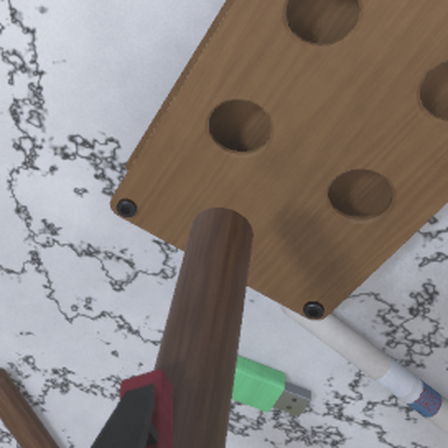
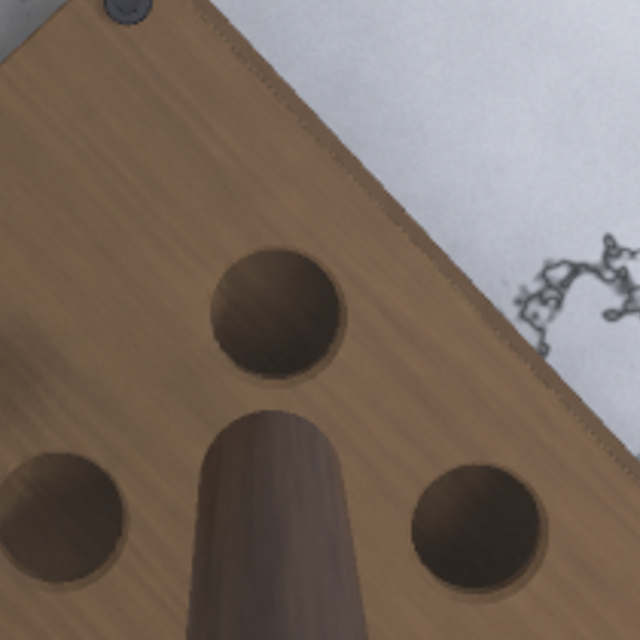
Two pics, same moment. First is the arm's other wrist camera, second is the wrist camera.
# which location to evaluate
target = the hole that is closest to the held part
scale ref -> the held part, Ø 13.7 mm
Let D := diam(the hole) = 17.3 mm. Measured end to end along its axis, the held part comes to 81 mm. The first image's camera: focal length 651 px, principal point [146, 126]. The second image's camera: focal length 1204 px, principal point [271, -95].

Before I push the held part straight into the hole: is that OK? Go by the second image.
Yes. It's lined up and straight, so push it straight in.
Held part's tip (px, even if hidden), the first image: [223, 226]
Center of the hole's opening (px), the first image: [239, 129]
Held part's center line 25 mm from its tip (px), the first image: [206, 309]
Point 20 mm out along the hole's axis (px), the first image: [231, 170]
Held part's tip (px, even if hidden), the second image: [270, 471]
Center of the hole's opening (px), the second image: [275, 317]
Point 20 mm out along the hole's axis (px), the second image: [277, 379]
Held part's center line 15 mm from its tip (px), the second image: [273, 557]
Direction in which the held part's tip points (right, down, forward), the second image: [-0.02, -0.01, 1.00]
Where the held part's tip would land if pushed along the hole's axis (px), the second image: [266, 318]
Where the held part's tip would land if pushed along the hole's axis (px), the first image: [241, 132]
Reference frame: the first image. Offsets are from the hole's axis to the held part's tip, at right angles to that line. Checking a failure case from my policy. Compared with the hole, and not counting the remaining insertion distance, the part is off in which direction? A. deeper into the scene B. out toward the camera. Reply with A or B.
A
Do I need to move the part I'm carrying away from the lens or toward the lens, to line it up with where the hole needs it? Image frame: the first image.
I need to move it toward the lens.
